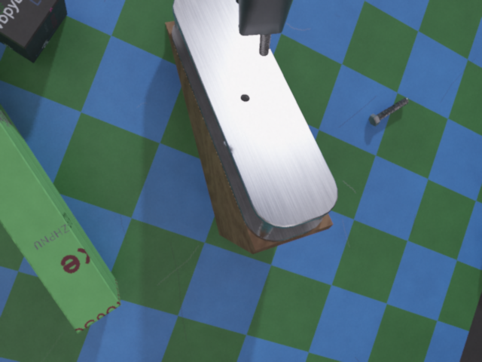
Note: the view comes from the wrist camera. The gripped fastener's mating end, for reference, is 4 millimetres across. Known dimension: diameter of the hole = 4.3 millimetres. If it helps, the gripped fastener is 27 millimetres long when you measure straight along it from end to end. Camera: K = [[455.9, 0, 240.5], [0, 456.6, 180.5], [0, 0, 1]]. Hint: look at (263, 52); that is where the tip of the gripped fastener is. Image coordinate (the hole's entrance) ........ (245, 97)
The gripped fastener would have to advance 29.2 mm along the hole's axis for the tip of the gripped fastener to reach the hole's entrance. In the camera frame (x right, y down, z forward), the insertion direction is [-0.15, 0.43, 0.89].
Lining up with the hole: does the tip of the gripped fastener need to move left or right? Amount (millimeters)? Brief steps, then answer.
Tip at (263, 52), hole at (245, 97)
Gap along the axis ≈ 29.2 mm
Pushed straight in, it lands at (250, 98)
Its miss has a component of 5.3 px right
Scale that way ≈ 2.35 px/mm
Offset = 5.3 / 2.35 = 2.3 mm
Answer: 2.3 mm left
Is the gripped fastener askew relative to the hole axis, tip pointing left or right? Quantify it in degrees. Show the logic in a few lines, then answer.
Tip at (263, 52)
10 mm back along its center line: (265, 36)
If it were straight, that would be at (269, 32)
The difference has a component of 3.1 px left
At about 2.87 px/mm, that's 3.1 / 2.87 = 1.1 mm
Its back end leans asin(1.1 / 10) = 6° that way, so its tip points right
Answer: 6° right
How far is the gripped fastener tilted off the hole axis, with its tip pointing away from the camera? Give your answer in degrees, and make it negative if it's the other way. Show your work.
If it were straight, the gripped fastener would be seen about 43° from end-on
It's seen about 32° from end-on
Its back end leans 43 - 32 = 11° toward the camera, so its tip points away from the camera
Answer: 11
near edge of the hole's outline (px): (243, 101)
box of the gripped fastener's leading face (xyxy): [258, 47, 269, 56]
